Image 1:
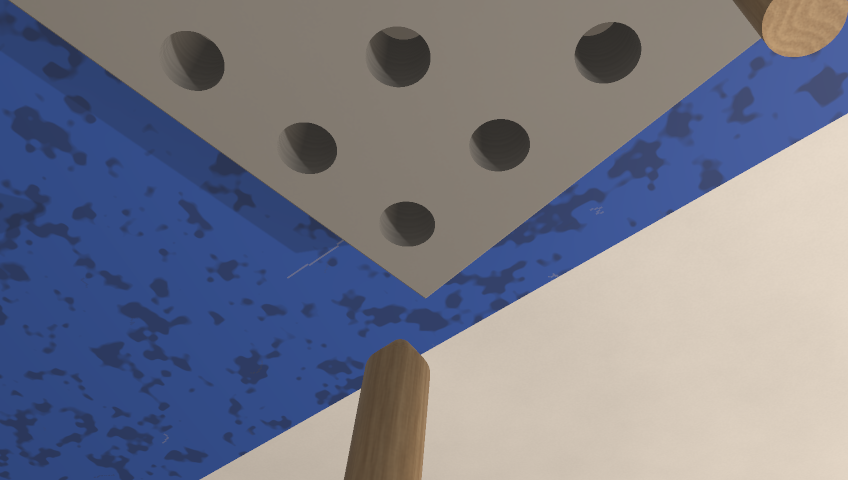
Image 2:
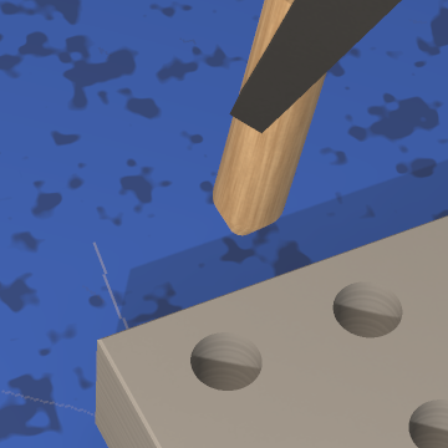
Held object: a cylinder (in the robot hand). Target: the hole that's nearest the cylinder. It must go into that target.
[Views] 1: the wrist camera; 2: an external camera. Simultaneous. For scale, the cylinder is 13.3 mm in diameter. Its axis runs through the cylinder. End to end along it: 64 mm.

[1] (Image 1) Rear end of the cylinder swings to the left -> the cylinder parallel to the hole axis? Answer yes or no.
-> No
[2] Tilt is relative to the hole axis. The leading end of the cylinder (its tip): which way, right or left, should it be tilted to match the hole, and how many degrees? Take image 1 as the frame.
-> Left, 3°
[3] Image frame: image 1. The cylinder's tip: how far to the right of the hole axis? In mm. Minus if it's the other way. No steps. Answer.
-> 0.3
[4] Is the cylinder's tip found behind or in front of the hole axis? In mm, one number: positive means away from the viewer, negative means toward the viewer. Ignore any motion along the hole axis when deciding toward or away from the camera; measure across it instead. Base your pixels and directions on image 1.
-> -0.2
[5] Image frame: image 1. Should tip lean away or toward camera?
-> toward
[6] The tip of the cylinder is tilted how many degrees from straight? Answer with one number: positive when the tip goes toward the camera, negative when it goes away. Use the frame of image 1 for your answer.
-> -6°
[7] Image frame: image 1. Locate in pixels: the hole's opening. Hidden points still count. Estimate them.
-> (407, 224)
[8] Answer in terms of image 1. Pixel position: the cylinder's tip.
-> (400, 347)
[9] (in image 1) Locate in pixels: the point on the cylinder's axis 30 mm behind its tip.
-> (386, 453)
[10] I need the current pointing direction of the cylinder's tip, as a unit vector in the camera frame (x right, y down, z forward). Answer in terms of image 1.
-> [0.06, -0.52, 0.85]
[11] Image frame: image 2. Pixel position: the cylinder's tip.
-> (240, 226)
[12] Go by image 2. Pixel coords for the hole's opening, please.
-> (226, 361)
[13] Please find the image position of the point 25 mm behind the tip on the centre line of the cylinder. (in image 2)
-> (266, 138)
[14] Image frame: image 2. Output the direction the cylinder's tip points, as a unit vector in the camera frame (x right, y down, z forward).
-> [-0.22, 0.58, 0.78]
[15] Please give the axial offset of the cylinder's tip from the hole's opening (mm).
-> 43.6 mm
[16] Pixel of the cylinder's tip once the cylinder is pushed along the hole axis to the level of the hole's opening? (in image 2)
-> (226, 362)
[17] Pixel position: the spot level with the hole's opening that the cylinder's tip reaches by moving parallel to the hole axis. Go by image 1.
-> (408, 224)
